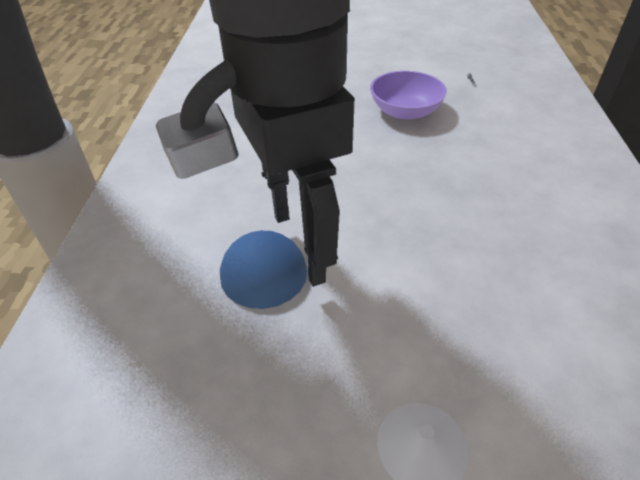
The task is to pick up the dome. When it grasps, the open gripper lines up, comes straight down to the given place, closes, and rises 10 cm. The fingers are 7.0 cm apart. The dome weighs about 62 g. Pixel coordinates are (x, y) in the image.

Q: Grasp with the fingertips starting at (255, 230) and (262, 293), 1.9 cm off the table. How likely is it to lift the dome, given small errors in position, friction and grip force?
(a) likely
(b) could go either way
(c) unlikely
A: b
